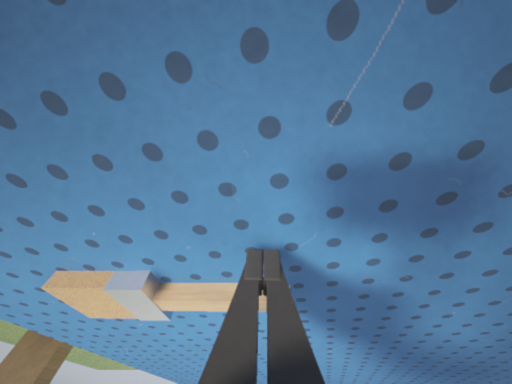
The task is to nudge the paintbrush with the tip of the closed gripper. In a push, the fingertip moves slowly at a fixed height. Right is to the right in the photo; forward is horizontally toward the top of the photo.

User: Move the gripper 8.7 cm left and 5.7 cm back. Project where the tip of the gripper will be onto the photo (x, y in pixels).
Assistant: (146, 297)

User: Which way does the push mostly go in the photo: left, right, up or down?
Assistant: left

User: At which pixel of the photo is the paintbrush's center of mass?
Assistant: (154, 297)

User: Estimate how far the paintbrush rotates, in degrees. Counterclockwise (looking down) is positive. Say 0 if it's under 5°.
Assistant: 0

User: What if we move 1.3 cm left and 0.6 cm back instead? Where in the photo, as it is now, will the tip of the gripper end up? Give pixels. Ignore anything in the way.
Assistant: (240, 263)
